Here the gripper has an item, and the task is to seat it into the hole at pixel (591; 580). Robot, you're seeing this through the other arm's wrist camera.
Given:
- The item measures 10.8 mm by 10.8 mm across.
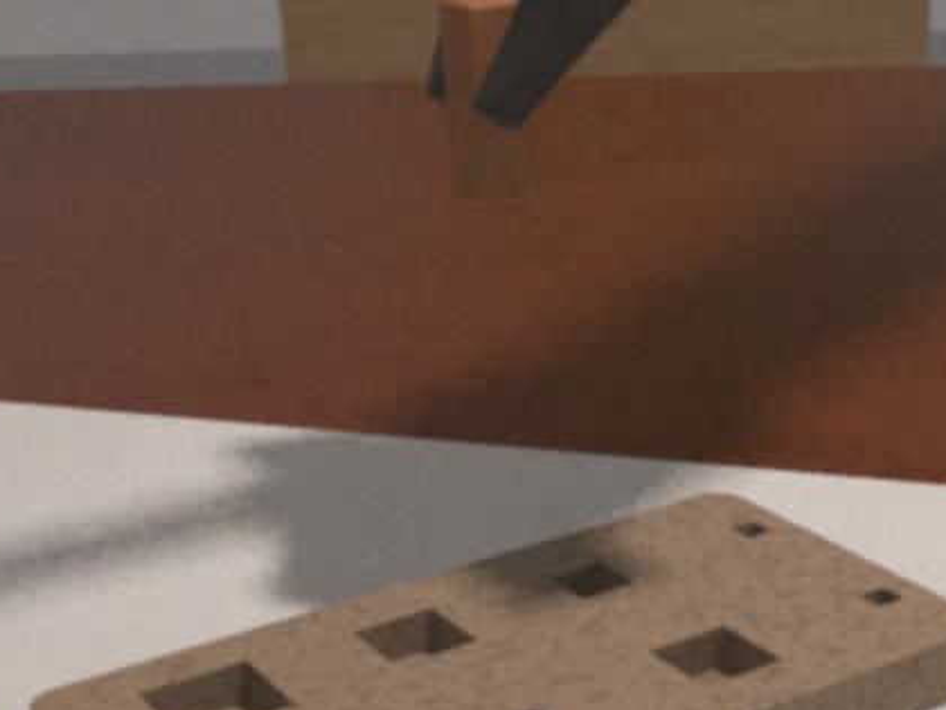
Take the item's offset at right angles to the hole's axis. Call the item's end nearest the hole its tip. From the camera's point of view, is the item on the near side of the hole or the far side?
The far side.

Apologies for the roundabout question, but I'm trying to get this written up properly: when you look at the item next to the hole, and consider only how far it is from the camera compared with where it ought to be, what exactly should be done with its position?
Move it closer to the camera

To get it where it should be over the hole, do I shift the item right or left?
right

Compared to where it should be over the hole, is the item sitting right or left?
left
